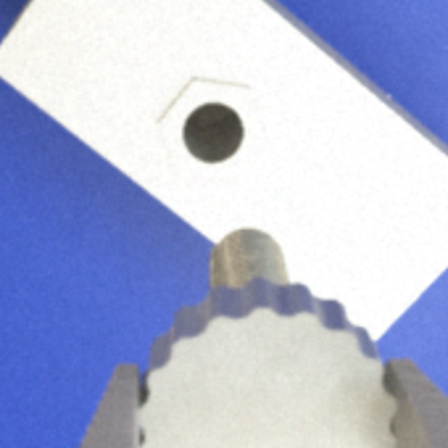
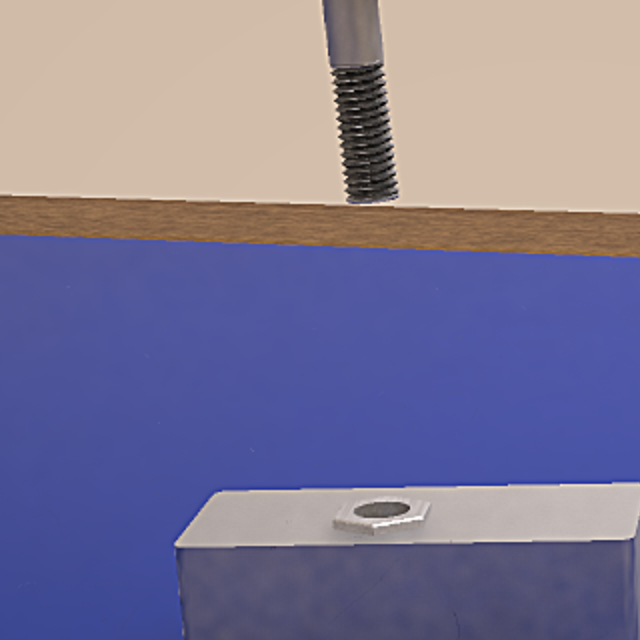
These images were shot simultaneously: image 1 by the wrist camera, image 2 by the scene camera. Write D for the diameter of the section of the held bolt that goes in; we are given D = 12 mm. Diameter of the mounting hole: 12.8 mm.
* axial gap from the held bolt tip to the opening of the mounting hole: 69.9 mm
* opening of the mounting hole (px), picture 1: x=213, y=133
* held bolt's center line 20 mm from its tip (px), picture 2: x=362, y=105
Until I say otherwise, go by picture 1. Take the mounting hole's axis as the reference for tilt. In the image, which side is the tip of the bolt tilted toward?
Right
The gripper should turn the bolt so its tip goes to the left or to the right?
So the tip goes to the left.
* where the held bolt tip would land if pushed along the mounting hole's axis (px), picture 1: x=222, y=146
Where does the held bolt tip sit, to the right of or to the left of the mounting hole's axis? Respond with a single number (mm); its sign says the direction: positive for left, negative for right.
-2.0
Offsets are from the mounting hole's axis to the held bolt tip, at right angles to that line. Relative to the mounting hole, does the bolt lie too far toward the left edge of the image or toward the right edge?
It lies too far toward the right edge.
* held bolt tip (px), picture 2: x=373, y=199
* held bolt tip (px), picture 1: x=247, y=262
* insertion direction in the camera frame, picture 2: [0.05, 0.95, 0.30]
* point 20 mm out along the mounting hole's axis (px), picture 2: x=375, y=423
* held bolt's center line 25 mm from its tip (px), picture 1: x=253, y=319
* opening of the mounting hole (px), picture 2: x=381, y=509
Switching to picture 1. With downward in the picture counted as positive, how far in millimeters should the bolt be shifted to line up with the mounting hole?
-2.6 mm
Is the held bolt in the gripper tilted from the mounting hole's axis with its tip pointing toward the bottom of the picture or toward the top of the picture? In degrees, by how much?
1° down
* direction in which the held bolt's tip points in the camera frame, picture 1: [0.07, -0.43, 0.90]
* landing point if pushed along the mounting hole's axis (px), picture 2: x=395, y=510
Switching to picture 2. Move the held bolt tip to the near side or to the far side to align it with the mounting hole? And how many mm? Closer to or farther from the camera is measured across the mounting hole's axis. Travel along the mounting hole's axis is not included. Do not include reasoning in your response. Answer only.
1.4 mm to the far side
